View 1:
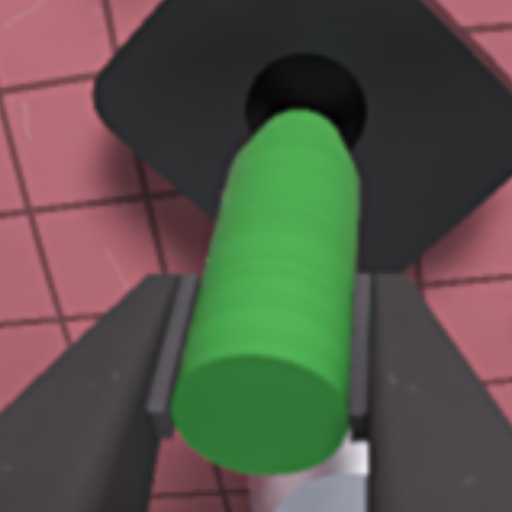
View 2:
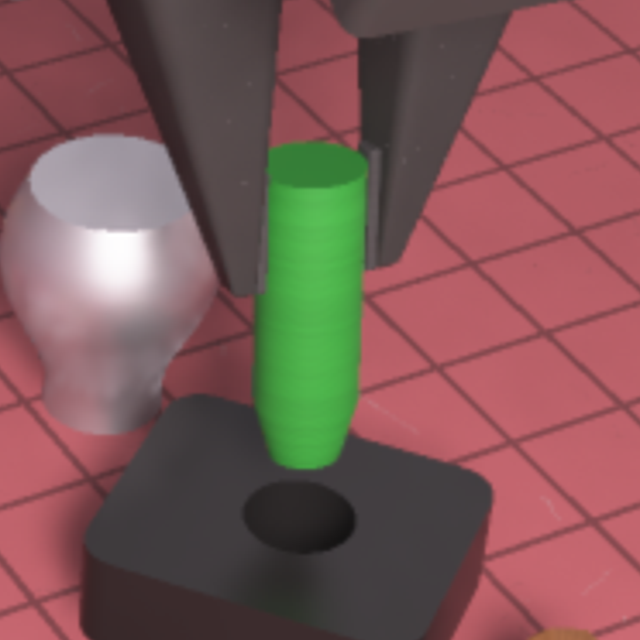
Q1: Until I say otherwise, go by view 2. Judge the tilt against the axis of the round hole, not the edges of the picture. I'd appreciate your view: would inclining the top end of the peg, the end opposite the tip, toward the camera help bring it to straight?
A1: Yes
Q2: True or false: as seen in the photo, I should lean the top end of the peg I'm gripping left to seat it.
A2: False
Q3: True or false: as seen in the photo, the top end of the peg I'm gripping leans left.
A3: True
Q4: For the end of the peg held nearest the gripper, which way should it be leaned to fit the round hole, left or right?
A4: right
